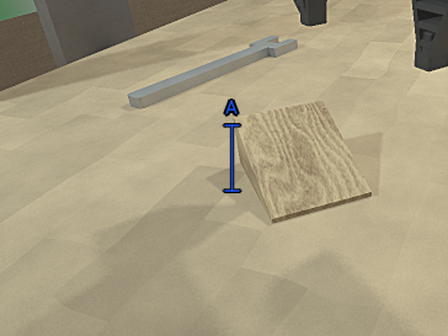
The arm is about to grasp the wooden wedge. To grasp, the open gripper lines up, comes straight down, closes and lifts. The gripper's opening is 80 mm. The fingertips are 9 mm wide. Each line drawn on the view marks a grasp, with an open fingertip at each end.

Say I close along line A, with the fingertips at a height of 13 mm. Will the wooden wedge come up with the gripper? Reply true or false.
false
